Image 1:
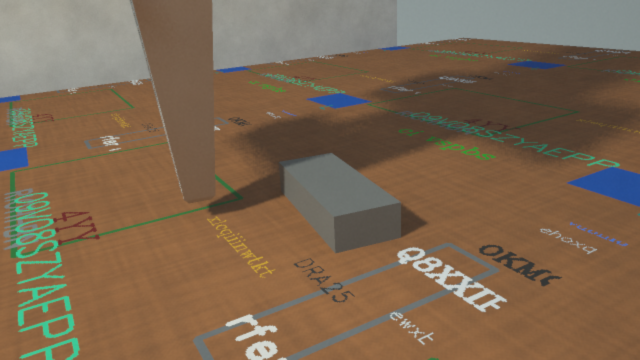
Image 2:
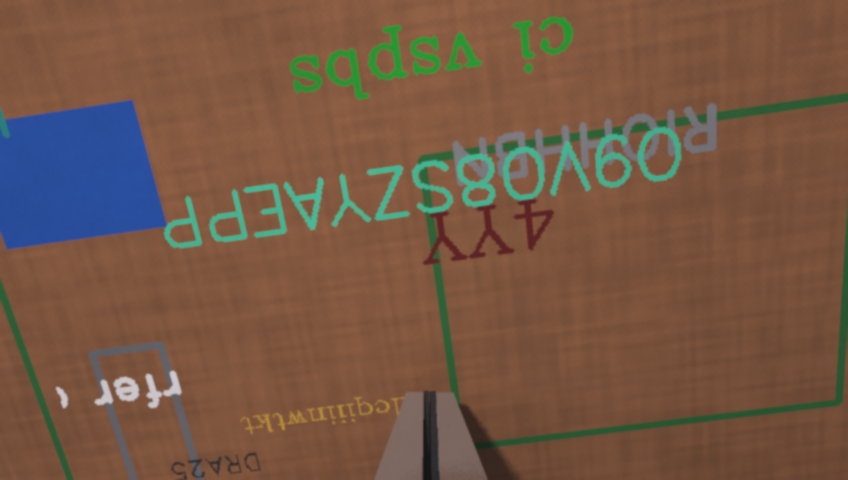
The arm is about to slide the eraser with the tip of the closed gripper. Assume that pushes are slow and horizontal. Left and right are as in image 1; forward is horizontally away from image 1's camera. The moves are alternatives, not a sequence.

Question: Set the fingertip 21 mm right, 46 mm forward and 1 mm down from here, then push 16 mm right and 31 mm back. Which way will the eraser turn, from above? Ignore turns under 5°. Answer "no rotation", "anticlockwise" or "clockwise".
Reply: no rotation

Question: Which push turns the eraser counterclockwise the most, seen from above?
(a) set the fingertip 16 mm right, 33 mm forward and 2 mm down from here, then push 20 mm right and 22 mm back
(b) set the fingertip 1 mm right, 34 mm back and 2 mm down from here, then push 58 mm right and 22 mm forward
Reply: (b)

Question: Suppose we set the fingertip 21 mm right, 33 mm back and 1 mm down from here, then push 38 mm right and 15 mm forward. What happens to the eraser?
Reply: It slides, and turns counterclockwise by about 35° (seen from above).
